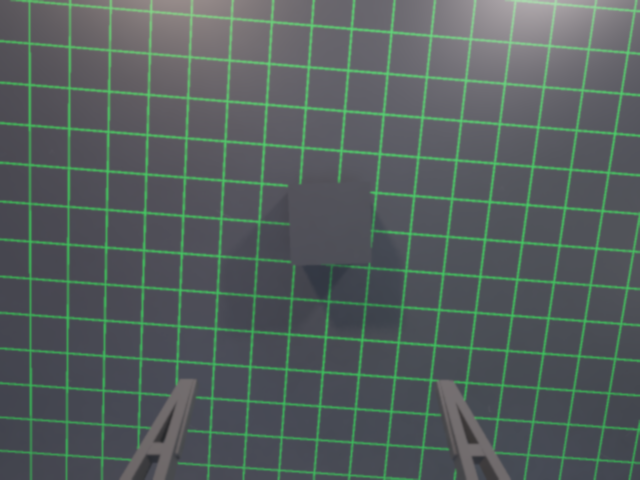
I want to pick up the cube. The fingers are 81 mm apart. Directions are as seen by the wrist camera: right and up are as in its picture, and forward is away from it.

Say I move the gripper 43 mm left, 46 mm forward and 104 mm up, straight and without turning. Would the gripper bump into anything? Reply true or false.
false

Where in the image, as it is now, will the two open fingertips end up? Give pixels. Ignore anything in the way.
(137, 119) and (312, 121)

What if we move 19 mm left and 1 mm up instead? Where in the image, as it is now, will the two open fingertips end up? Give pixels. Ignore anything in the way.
(143, 377) and (380, 378)

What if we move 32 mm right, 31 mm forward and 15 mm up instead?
(296, 318) and (488, 320)

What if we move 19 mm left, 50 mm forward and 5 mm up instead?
(191, 331) and (362, 332)

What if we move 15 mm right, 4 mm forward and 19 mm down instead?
(245, 431) and (475, 432)

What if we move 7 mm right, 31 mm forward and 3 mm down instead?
(237, 361) and (429, 362)

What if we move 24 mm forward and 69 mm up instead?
(217, 190) and (417, 192)
